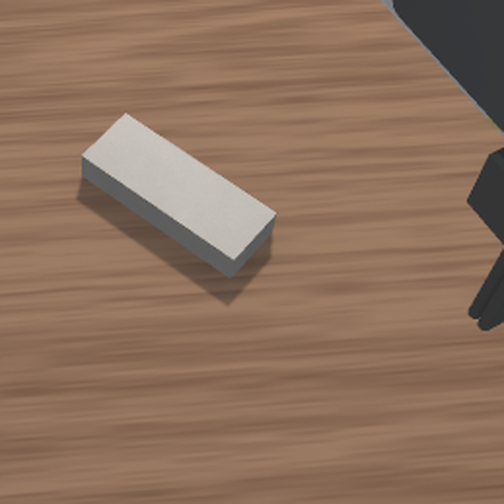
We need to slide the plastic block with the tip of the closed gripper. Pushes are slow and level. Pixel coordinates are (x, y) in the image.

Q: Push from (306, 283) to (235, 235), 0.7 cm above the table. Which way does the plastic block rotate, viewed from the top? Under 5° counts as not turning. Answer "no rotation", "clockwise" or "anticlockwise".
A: no rotation
